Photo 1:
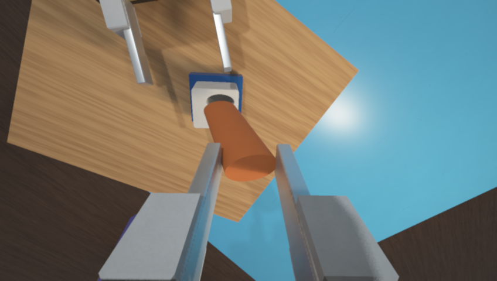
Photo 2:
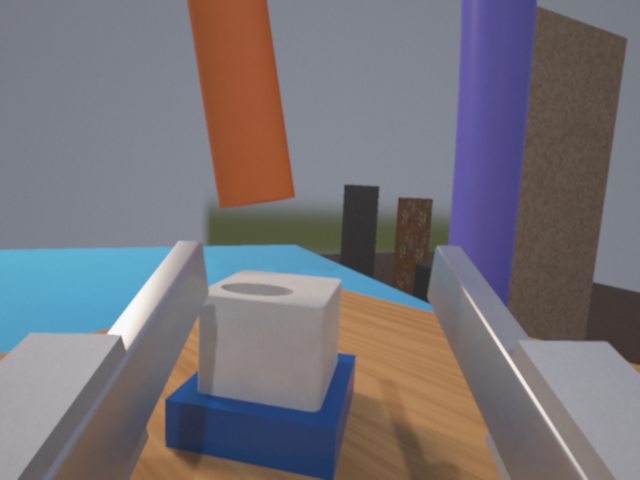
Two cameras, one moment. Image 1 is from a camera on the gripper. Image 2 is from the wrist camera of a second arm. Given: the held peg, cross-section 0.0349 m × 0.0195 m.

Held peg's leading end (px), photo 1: (220, 109)
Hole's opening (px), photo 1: (220, 102)
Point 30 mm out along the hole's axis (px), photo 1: (220, 109)
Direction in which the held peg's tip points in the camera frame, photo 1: [-0.30, -0.46, 0.83]
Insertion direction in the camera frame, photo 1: [-0.12, -0.45, 0.89]
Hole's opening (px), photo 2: (257, 289)
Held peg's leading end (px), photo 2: (257, 202)
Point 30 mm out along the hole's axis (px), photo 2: (258, 225)
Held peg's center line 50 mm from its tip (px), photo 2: (239, 88)
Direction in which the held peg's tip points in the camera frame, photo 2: [0.14, 0.99, 0.06]
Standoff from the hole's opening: 40 mm
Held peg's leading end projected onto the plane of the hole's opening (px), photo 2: (254, 290)
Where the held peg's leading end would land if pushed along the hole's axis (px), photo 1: (220, 99)

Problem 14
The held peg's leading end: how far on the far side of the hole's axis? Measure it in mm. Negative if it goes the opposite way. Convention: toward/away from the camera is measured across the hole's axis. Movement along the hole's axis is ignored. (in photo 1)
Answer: -3

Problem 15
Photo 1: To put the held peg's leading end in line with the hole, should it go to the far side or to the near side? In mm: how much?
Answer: Far side, 3 mm

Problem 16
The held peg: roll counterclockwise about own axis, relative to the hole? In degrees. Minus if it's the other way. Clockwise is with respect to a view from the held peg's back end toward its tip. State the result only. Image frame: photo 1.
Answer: 3

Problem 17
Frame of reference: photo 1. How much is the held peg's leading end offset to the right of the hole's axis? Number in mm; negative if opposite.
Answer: 0

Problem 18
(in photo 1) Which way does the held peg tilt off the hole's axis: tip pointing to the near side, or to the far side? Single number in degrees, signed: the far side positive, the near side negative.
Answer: -1

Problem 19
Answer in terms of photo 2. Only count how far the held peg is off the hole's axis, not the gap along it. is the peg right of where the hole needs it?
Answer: no
